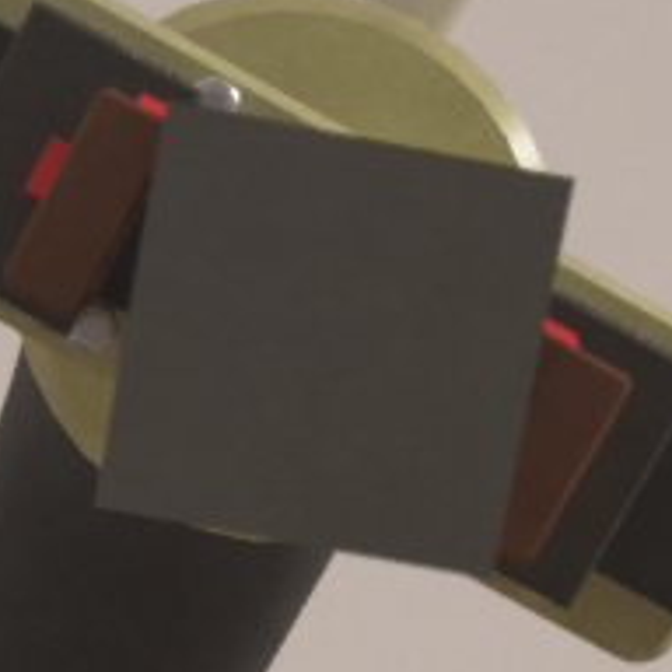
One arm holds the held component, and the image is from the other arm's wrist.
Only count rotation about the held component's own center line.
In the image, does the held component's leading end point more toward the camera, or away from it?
toward

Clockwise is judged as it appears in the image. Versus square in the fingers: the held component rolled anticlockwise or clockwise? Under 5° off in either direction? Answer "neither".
anticlockwise
